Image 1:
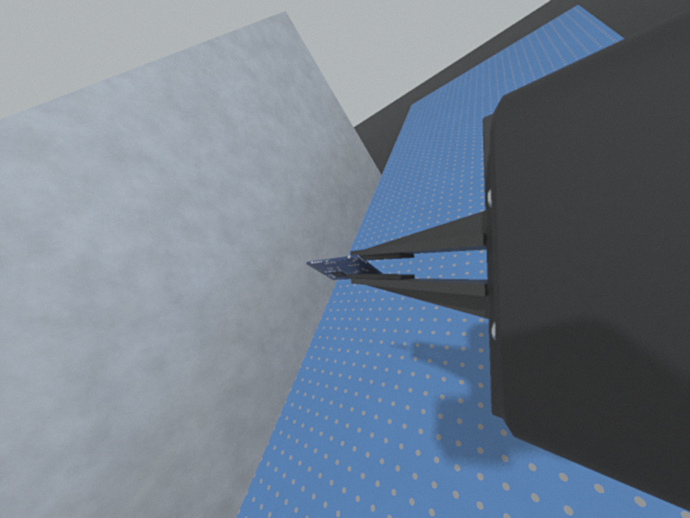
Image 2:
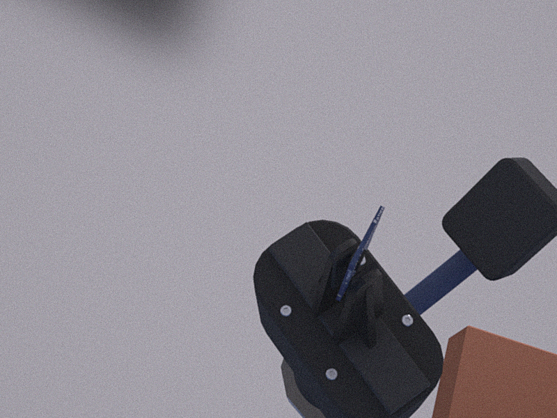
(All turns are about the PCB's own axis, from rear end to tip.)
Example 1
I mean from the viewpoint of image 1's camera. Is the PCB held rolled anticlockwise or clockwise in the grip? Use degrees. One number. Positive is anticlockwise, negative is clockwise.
-27
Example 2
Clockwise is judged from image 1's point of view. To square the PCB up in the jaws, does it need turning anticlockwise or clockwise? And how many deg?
anticlockwise, 27 deg
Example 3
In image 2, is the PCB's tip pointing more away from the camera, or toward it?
toward
